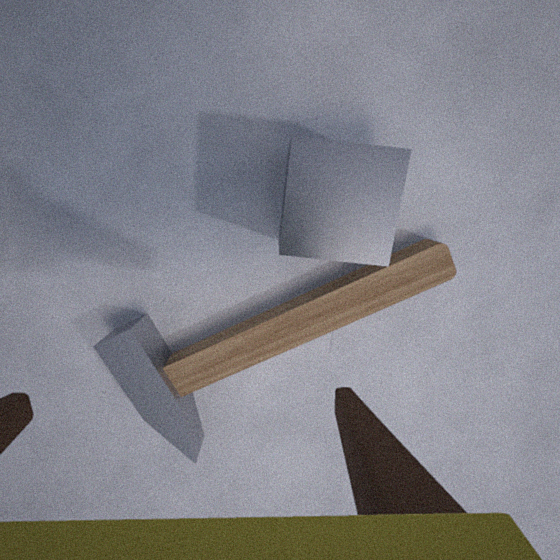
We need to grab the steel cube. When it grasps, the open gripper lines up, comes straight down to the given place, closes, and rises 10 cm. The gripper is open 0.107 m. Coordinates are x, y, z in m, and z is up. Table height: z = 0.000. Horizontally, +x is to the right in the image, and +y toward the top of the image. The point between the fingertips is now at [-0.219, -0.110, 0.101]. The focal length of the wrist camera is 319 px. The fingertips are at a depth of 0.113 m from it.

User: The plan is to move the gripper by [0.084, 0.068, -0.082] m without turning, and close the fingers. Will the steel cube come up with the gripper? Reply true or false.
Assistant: true

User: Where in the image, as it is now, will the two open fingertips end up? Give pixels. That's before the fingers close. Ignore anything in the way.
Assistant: [271, 202] and [466, 199]

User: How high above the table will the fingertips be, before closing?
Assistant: 0.019 m

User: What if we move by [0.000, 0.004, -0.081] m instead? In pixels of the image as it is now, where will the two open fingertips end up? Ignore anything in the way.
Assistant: [131, 312] and [311, 309]

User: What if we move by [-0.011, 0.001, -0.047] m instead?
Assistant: [79, 343] and [295, 340]
